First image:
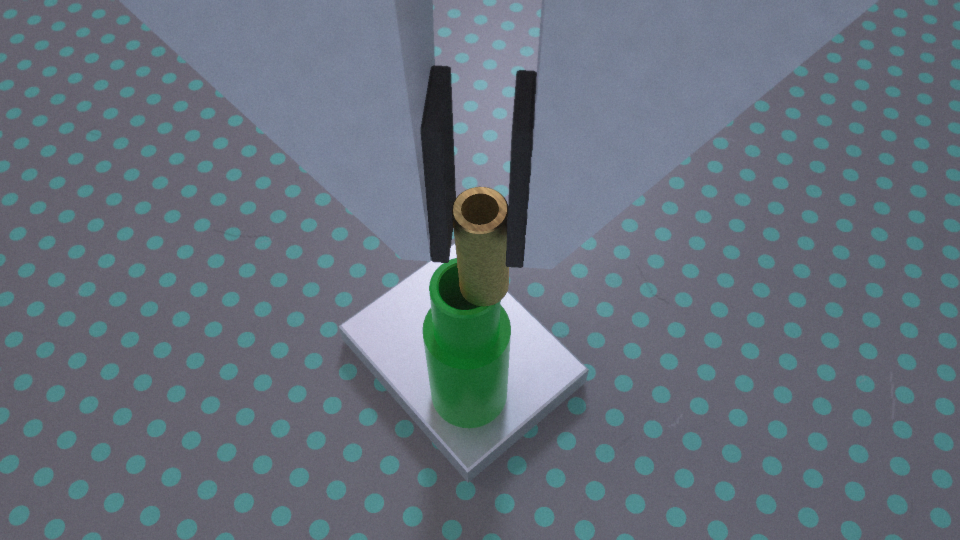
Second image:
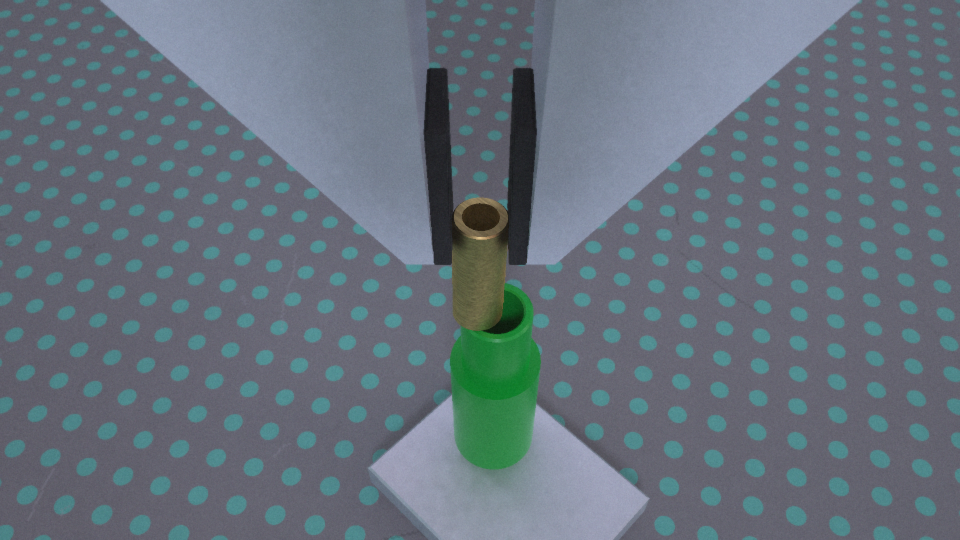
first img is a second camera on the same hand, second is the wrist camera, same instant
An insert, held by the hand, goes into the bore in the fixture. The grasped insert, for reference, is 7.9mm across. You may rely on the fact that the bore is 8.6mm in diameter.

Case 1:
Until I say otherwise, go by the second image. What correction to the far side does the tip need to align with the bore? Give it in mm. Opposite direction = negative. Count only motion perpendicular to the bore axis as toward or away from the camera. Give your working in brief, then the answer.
The second image: tip at (477, 310), bore at (496, 310)
The first image: tip at (484, 284), bore at (465, 285)
Let g be the gap along the axis, d the offset away from the second image's camera, and s the offset to the right in the second image
s ≈ -3.1 mm
In the second image it looks -0.1 mm out along the axis: 0.57 g + 0.82 d + 0.02 s = -0.1
In the first image it looks 0.1 mm out along the axis: 0.51 g - 0.85 d + 0.12 s = 0.1
Solving: g = 0.4 mm, d = -0.3 mm
Final answer: 0.3
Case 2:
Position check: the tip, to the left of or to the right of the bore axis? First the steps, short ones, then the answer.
Tip at (477, 310), bore at (496, 310)
Gap along the axis ≈ 0.3 mm
Pushed straight in, it lands at (477, 311)
Its miss has a component of 19.4 px left
Scale that way ≈ 6.34 px/mm
Offset = 19.4 / 6.34 = 3.1 mm
Final answer: left
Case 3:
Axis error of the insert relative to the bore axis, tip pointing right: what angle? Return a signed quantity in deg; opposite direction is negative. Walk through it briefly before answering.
Tip at (477, 310)
20 mm back along its center line: (480, 223)
If it were straight, that would be at (477, 227)
The difference has a component of 3.5 px right
At about 7.25 px/mm, that's 3.5 / 7.25 = 0.5 mm
Its top leans asin(0.5 / 20) = 1° that way, so its tip points left
Final answer: -1
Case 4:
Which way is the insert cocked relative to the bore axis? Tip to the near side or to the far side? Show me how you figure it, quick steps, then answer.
If it were straight, the insert would be seen about 35° from end-on
It's seen about 37° from end-on
Its top leans 37 - 35 = 2° to the far side, so its tip points to the near side
Final answer: near side
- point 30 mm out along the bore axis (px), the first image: (460, 166)
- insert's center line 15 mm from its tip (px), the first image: (481, 233)
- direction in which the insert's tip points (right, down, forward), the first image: [0.03, 0.50, 0.87]
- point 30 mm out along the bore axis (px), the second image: (500, 176)
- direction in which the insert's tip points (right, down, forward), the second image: [-0.02, 0.63, 0.78]
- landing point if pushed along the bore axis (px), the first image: (484, 285)
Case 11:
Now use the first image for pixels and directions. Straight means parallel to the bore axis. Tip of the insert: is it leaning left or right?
Right.
